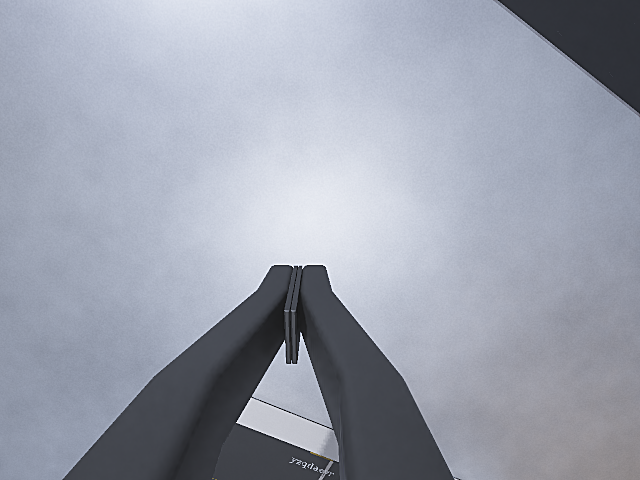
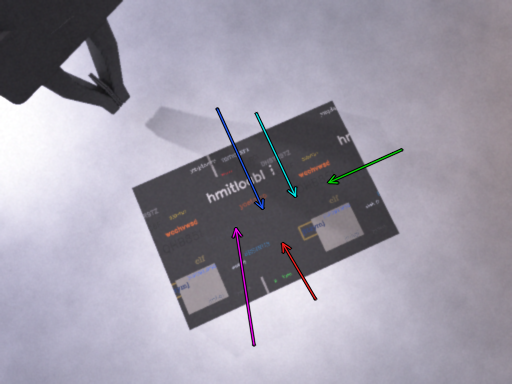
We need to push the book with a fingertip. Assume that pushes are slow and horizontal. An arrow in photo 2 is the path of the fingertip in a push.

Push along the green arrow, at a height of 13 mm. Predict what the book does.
It slides along with almost no turn.
